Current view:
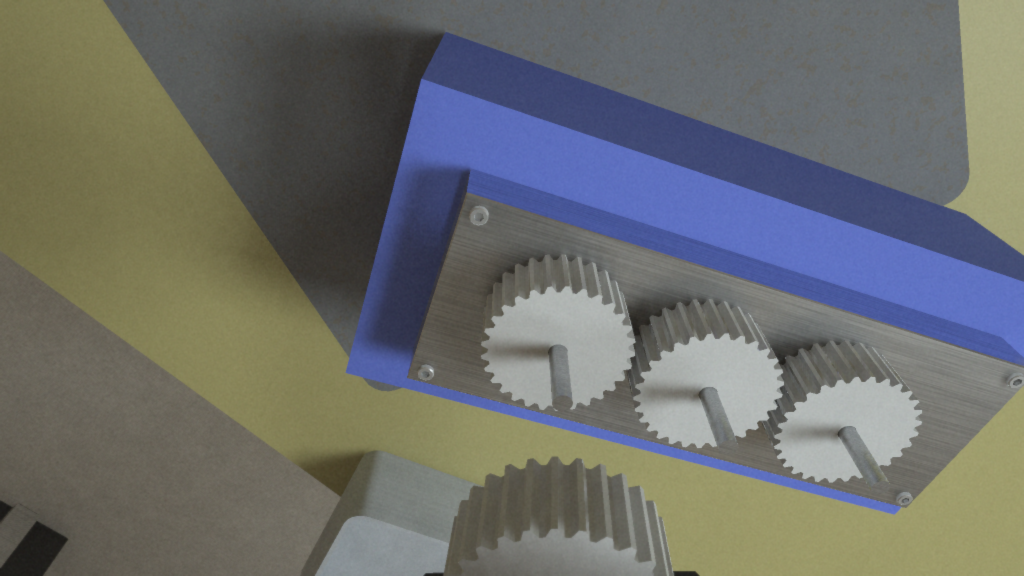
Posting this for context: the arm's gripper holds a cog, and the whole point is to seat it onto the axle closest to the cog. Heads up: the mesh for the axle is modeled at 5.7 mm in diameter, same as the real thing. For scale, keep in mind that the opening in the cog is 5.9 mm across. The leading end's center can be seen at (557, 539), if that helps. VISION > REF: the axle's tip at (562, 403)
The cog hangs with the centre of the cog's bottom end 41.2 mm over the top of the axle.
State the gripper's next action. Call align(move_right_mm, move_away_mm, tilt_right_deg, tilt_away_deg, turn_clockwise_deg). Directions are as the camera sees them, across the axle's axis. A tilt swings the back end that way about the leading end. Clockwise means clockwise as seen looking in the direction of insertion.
align(3.6, -2.7, 3, 5, 0)
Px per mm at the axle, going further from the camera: 2.8
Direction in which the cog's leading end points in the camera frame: [0.06, -0.44, 0.90]
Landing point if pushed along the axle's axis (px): (549, 411)
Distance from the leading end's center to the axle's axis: 4.5 mm
